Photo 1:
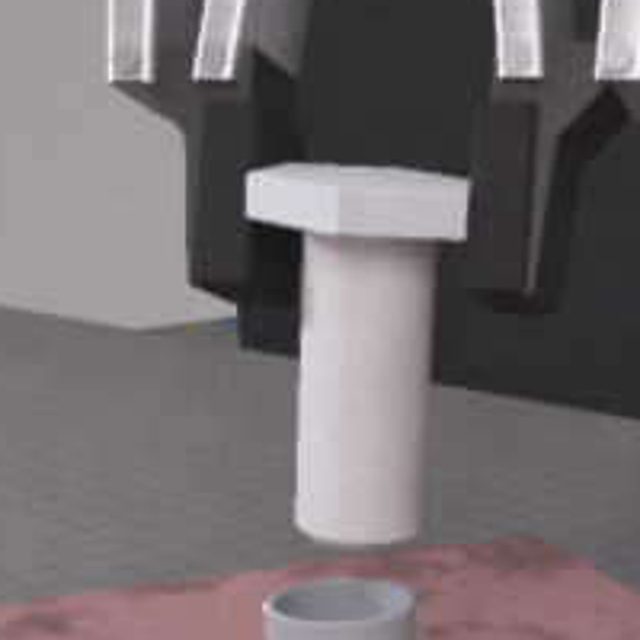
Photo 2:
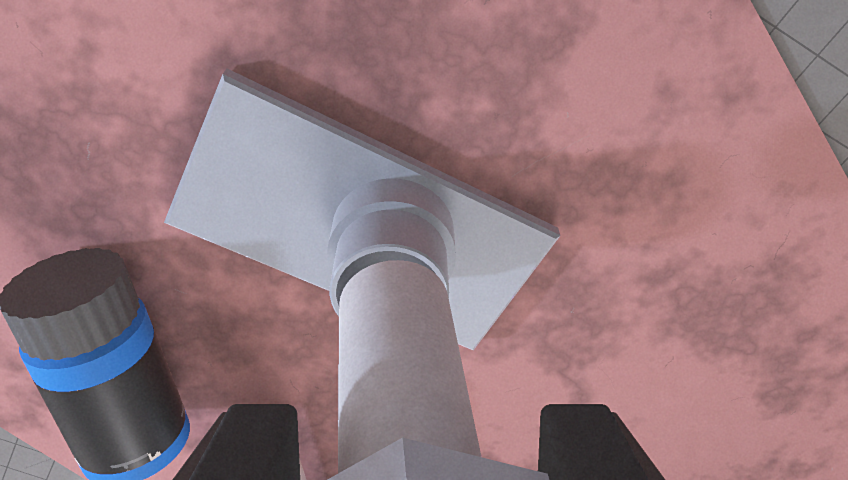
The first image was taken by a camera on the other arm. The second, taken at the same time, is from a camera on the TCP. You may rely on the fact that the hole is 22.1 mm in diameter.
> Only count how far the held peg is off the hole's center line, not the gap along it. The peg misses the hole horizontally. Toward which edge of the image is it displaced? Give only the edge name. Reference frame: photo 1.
right
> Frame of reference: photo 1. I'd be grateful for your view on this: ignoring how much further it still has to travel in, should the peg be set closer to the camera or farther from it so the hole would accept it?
closer
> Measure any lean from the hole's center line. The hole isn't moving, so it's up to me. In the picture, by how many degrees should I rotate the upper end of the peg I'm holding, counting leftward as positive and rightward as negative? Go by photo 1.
4.8°
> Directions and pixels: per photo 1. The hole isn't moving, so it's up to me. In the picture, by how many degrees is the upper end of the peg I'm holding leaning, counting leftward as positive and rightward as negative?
-4.8°
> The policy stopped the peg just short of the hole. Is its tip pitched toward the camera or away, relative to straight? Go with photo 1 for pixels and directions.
Its tip is pitched away from the camera.
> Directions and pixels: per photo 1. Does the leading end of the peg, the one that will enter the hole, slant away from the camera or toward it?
away
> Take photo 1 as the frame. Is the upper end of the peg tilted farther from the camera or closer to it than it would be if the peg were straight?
closer
